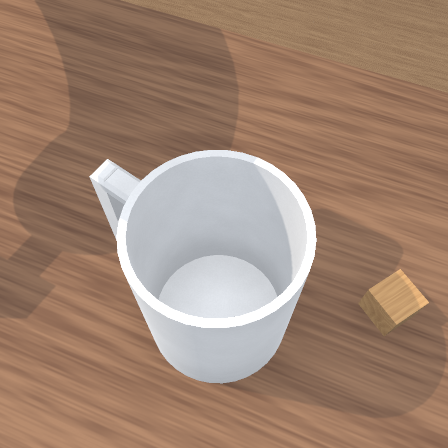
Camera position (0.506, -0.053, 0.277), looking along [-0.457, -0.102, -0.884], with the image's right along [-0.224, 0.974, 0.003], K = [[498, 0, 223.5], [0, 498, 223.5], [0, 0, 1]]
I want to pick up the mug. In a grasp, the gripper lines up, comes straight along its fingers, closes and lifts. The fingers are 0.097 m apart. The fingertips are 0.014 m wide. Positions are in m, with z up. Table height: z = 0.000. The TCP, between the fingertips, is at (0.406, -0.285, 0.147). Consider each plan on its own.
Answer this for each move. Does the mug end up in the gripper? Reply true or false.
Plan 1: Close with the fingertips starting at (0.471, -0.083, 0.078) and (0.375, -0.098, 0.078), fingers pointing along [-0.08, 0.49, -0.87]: true
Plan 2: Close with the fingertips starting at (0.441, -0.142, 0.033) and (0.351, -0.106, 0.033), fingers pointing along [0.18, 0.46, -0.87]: true
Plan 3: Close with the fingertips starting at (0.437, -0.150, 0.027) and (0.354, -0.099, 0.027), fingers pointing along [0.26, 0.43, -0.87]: true
